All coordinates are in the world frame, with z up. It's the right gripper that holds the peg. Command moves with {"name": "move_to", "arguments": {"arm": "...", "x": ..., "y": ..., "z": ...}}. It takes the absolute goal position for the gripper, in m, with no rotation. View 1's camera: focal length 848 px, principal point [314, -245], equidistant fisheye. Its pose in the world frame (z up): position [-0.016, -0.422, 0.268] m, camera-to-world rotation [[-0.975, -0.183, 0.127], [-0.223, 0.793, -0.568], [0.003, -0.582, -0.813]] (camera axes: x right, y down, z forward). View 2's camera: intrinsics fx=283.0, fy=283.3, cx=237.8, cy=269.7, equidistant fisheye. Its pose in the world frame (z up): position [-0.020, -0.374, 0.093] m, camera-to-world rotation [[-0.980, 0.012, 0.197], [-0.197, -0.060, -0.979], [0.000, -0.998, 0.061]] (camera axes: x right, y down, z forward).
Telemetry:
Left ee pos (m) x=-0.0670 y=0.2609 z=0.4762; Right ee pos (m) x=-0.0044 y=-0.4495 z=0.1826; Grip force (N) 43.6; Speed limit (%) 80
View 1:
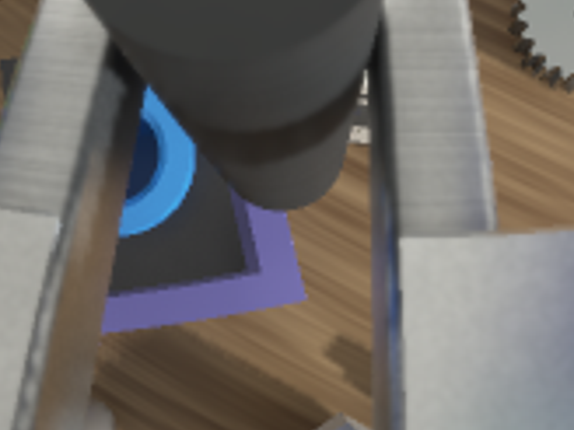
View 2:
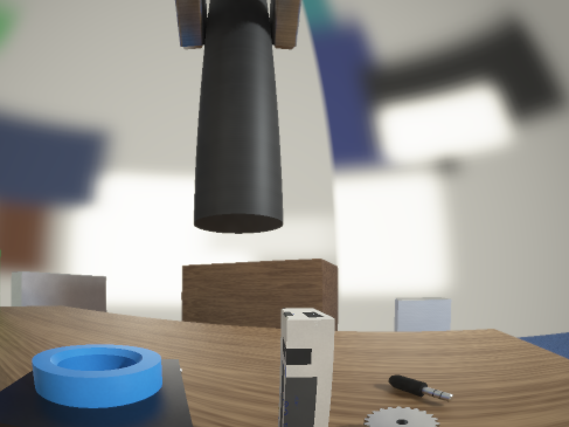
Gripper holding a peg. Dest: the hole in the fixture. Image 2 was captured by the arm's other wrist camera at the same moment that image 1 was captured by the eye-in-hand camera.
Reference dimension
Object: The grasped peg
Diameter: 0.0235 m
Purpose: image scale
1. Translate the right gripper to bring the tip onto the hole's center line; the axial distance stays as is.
{"name": "move_to", "arguments": {"arm": "right", "x": 0.0370, "y": -0.4437, "z": 0.1826}}
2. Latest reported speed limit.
80%
